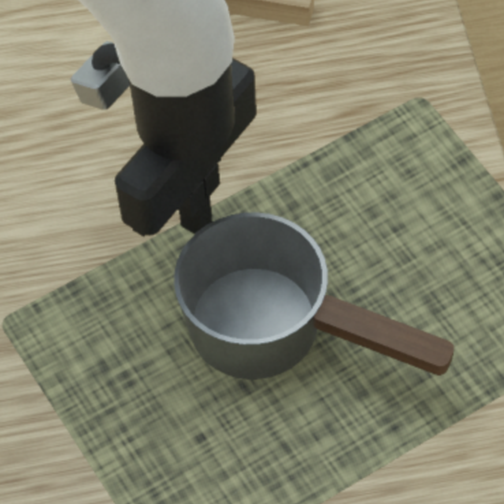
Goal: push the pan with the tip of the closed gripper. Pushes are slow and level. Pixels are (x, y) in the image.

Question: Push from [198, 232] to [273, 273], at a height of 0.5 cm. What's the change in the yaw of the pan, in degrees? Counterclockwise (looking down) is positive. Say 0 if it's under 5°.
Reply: -22
